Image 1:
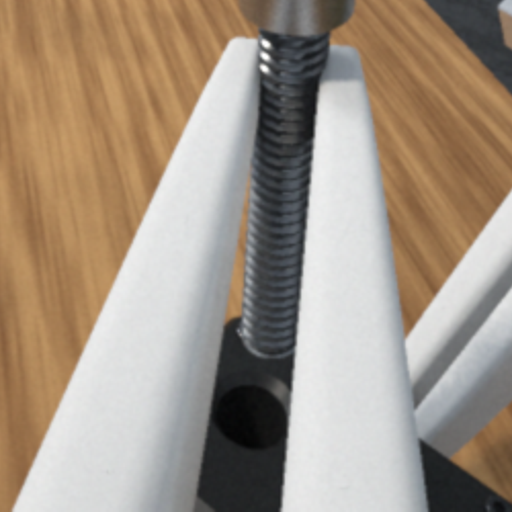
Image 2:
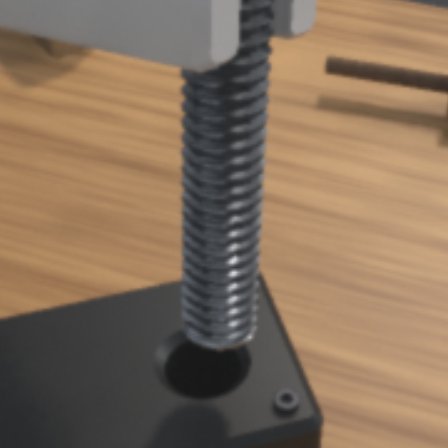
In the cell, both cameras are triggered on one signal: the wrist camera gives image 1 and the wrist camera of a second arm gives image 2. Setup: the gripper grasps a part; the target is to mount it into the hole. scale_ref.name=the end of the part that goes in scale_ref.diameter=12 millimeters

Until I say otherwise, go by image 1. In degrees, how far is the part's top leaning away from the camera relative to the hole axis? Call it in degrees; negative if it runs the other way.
-8
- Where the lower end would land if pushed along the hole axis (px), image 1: (257, 388)
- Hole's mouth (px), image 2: (202, 361)
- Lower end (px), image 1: (273, 333)
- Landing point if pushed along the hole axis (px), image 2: (220, 376)
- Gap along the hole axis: 12.1 mm
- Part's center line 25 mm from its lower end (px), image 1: (281, 223)
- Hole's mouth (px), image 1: (254, 408)
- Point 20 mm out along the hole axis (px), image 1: (281, 315)
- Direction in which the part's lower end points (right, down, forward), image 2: [-0.04, 0.78, 0.62]
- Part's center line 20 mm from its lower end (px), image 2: (221, 218)
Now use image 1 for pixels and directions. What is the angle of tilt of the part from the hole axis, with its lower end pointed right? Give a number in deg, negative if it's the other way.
9
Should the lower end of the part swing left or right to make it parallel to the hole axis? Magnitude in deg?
9° left
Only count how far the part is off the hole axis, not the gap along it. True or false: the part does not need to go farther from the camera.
True
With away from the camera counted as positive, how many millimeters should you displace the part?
-4.4 mm
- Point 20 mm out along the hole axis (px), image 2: (197, 279)
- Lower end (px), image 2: (218, 328)
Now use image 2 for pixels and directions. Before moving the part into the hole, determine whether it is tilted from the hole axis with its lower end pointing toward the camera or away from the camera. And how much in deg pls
12° toward
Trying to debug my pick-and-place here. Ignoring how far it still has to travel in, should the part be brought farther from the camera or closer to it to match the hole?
Farther
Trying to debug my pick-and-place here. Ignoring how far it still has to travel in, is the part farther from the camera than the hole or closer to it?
Closer
